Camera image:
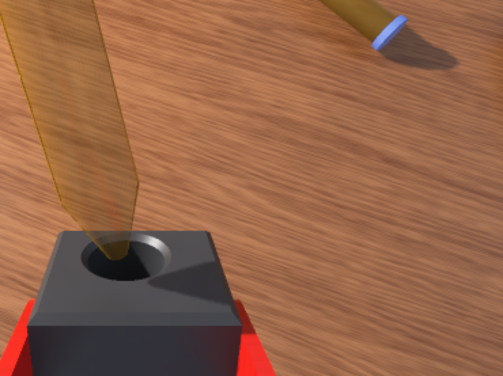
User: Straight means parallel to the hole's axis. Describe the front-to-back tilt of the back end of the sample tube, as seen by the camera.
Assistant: Leaning away from the camera
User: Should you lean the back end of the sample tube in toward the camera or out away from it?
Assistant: toward
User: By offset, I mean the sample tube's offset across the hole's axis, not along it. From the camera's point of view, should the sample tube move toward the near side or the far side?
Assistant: Toward the far side.
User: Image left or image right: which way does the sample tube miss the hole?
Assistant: Image left
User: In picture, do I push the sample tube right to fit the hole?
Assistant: Yes
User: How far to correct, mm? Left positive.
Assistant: -2.4 mm
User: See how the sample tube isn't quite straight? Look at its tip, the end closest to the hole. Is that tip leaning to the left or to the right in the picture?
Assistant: Right
